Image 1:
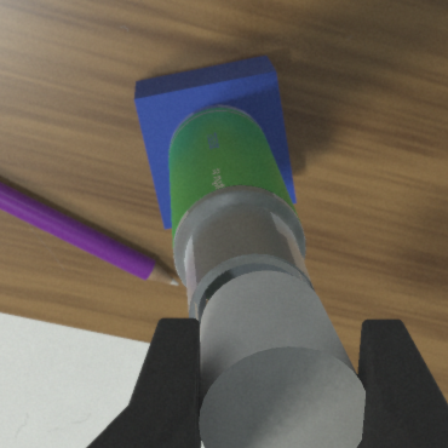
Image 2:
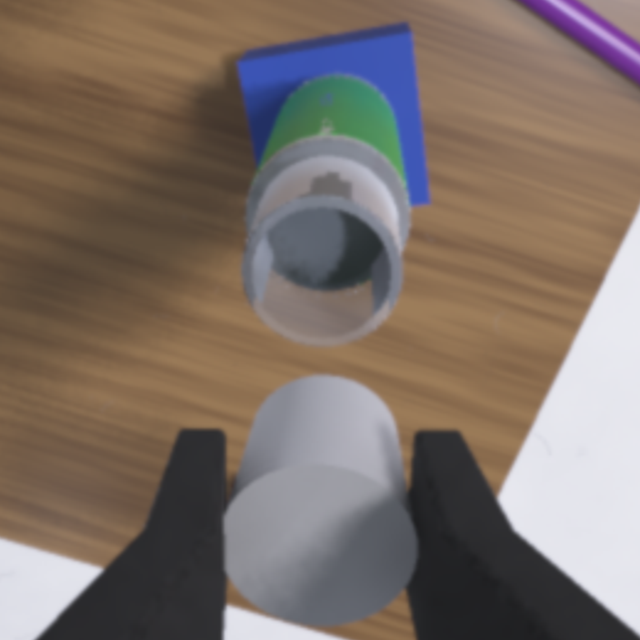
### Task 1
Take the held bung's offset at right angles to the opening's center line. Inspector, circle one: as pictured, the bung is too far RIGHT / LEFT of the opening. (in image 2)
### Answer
Right
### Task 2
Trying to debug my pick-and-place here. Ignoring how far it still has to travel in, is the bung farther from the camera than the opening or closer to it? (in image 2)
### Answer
Farther
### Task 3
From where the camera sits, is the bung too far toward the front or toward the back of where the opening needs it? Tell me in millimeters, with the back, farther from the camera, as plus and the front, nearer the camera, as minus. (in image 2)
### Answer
+14.1 mm
